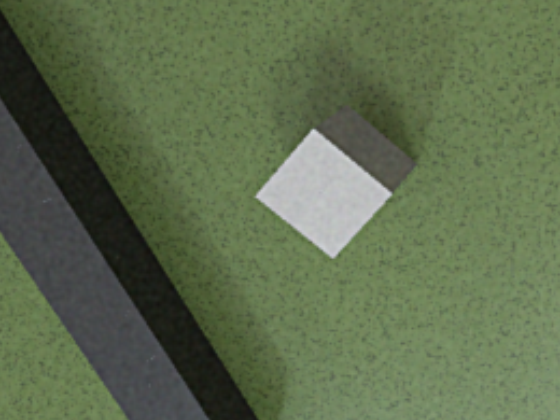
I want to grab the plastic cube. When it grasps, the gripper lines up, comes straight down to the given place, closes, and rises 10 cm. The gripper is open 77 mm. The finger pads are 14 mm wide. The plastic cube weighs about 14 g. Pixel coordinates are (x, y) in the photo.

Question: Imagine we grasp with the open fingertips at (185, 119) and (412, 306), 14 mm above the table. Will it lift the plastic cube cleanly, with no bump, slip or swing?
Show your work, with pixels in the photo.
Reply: Way in: clear.
The fingers overlap it by 11 mm from their tips.
Width at the pads: 24 mm
Once gripped, the pads press on it head-on.
Weight: about 14 g
Center of mass: (340, 179), 11 mm horizontally from the middle of where it's gripped
The pads can hold that.
Answer: Yes.
